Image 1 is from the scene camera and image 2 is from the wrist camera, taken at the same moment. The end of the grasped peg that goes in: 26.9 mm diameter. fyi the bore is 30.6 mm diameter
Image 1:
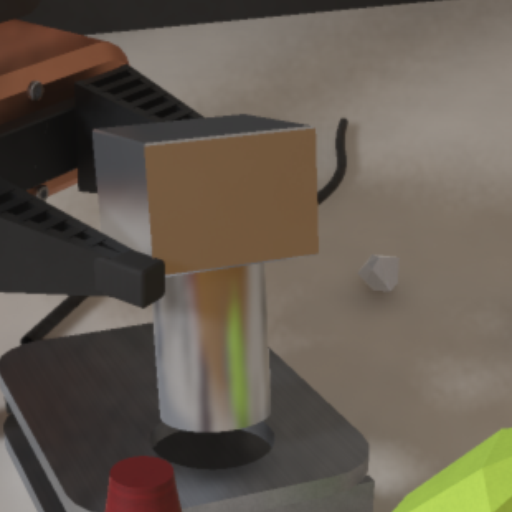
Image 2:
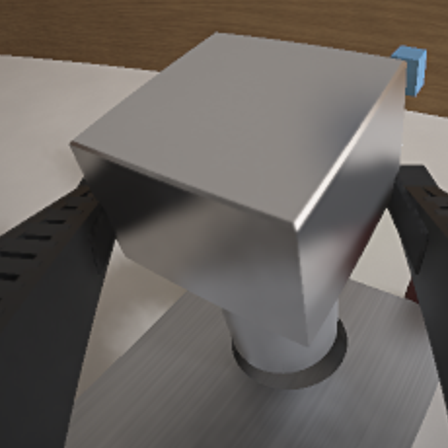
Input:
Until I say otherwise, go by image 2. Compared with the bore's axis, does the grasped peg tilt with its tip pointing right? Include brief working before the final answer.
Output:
Tip at (284, 325)
50 mm back along its center line: (257, 181)
If it were straight, that would be at (280, 158)
The difference has a component of 22.2 px left
At about 5.68 px/mm, that's 22.2 / 5.68 = 3.9 mm
Its upper end leans asin(3.9 / 50) = 4° that way, so its tip points right
Answer: Yes

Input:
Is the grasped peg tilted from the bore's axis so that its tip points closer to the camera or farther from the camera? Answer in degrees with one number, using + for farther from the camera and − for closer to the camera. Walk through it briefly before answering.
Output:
Tip at (284, 325)
50 mm back along its center line: (257, 181)
If it were straight, that would be at (280, 158)
The difference has a component of 19.9 px closer to the camera
At about 3.16 px/mm, that's 19.9 / 3.16 = 6.3 mm
Its upper end leans asin(6.3 / 50) = 7° that way, so its tip points farther from the camera
Answer: 7
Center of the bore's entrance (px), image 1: (212, 438)
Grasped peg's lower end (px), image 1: (215, 412)
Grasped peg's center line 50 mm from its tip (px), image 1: (203, 204)
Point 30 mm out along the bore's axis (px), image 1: (211, 324)
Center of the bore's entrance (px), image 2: (289, 339)
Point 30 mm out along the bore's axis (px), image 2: (289, 261)
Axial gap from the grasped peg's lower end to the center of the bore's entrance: 6.4 mm
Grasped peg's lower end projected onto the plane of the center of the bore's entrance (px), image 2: (284, 339)
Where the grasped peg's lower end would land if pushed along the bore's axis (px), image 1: (215, 435)
